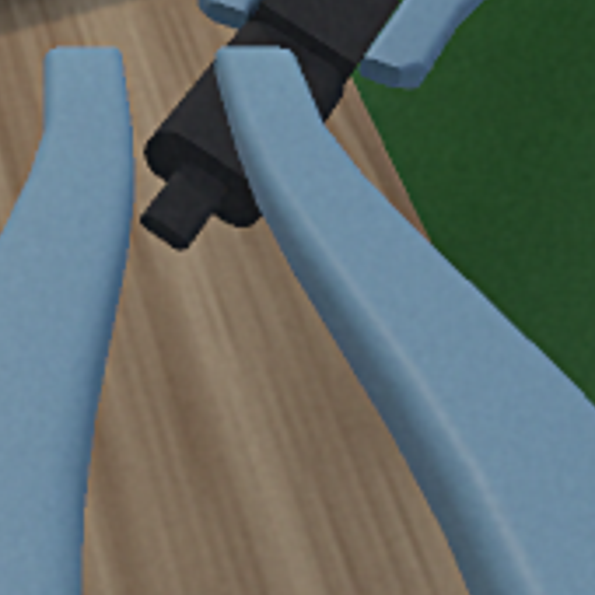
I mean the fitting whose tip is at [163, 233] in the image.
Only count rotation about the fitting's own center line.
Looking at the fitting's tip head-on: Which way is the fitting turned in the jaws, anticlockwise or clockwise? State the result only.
Clockwise
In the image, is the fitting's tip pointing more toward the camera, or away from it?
Toward
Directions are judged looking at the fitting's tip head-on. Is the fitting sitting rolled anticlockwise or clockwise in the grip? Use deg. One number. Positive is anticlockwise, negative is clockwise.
-16
